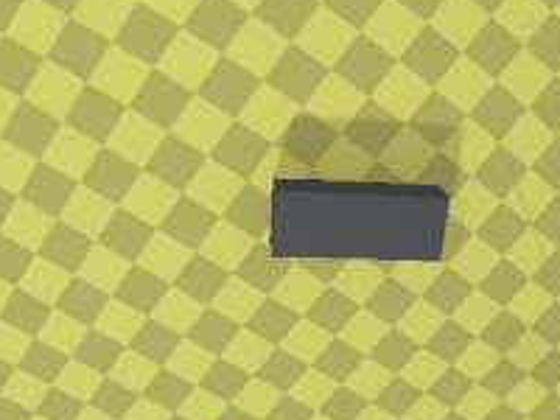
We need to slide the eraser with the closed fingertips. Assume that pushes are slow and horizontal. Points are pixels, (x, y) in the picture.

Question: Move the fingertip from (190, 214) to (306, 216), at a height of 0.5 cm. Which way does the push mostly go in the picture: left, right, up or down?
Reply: right

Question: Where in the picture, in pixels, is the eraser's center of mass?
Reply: (358, 220)

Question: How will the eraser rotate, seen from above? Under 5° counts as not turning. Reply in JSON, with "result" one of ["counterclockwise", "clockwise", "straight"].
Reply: {"result": "straight"}
